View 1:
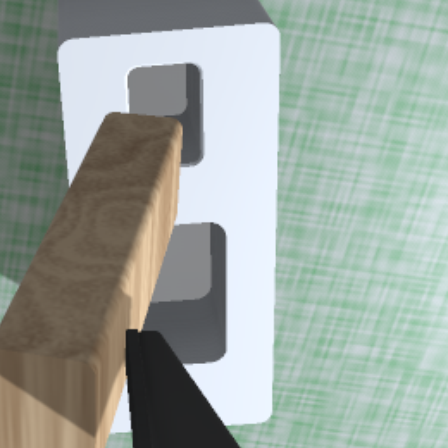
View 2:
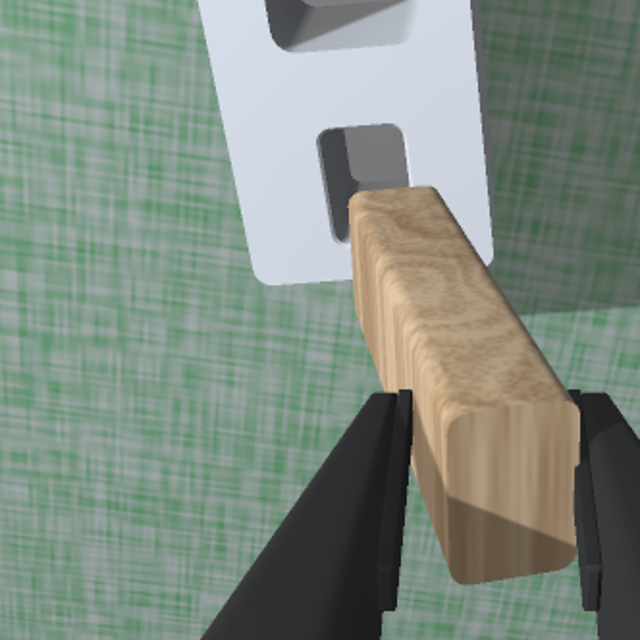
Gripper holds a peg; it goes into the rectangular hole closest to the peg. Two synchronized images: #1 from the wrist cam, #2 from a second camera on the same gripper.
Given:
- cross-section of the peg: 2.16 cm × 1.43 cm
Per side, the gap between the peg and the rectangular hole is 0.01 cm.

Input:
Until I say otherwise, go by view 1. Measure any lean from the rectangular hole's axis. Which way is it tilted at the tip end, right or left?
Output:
right
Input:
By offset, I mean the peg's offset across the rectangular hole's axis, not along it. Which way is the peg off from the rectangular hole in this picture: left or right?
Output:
left
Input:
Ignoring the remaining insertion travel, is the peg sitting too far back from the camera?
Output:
No.
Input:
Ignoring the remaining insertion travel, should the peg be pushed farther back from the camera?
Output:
Yes.
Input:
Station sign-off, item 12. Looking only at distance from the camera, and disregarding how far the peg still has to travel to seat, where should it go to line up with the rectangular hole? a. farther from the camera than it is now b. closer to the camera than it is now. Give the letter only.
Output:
a
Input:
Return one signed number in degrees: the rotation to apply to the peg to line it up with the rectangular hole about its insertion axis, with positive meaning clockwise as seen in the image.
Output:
-4.9
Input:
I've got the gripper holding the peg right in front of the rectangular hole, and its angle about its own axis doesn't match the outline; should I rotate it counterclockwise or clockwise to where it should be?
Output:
Rotate it 4.9° counterclockwise.
